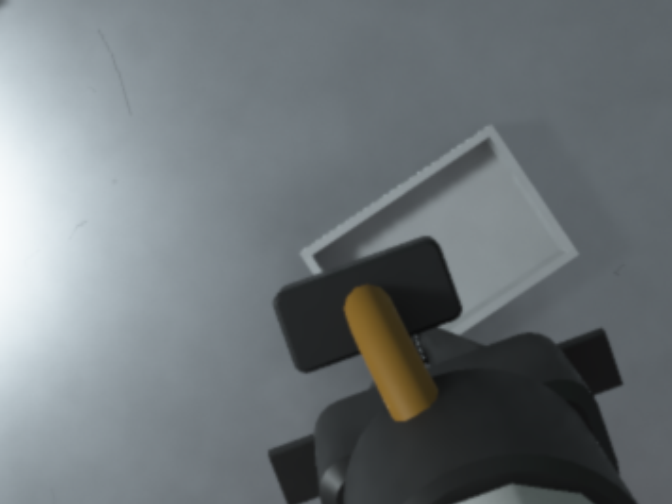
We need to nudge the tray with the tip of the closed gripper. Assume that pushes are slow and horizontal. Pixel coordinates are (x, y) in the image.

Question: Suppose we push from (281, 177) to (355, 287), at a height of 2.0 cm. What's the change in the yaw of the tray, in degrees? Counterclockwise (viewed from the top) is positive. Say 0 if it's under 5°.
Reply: 23
